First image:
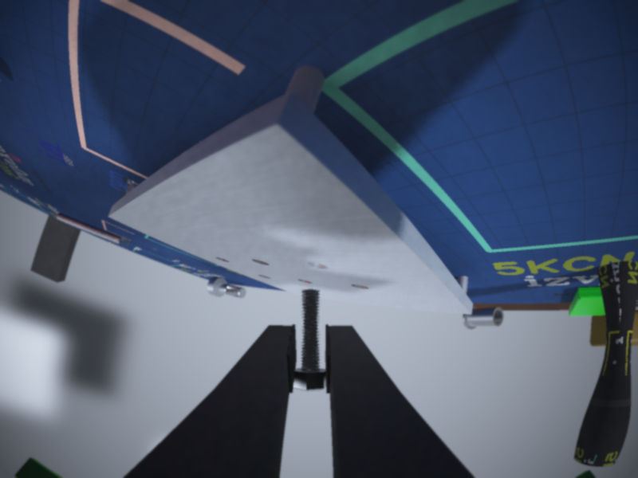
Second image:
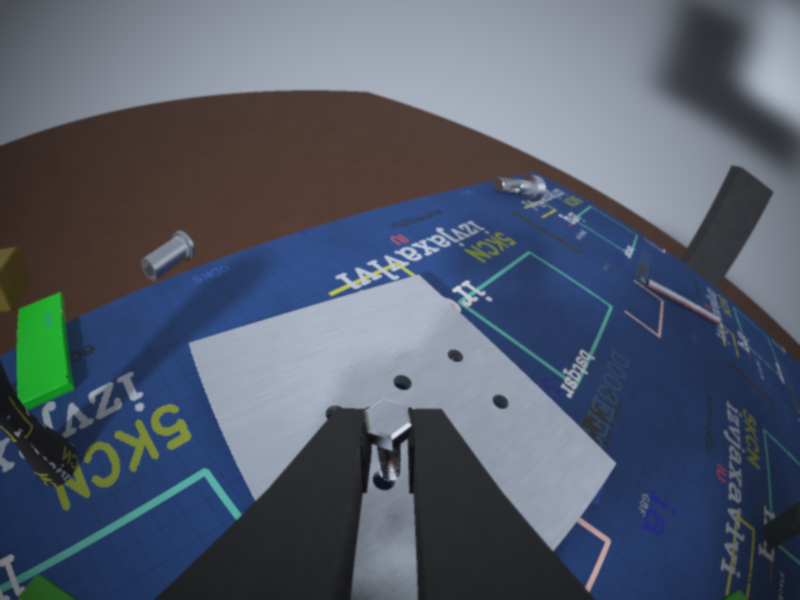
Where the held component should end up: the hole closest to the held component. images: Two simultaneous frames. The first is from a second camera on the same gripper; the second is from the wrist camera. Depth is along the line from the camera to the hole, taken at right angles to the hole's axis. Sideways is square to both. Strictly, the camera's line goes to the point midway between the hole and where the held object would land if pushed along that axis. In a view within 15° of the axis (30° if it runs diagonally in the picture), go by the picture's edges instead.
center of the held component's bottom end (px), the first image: [310, 290]
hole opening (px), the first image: [317, 265]
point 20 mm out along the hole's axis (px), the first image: [302, 327]
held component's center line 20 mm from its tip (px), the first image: [310, 354]
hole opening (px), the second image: [383, 479]
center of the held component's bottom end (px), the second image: [390, 472]
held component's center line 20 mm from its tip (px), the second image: [388, 439]
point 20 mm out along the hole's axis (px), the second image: [398, 452]
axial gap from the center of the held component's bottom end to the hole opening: 8.1 mm
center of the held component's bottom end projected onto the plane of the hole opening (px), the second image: [384, 482]
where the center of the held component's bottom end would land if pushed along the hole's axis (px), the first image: [316, 265]
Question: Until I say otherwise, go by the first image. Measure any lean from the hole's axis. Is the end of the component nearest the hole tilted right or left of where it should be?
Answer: left
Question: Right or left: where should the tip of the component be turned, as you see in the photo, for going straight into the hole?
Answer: right
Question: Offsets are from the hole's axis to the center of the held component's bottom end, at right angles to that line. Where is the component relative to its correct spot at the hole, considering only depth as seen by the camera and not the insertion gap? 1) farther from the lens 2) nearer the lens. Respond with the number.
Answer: 2
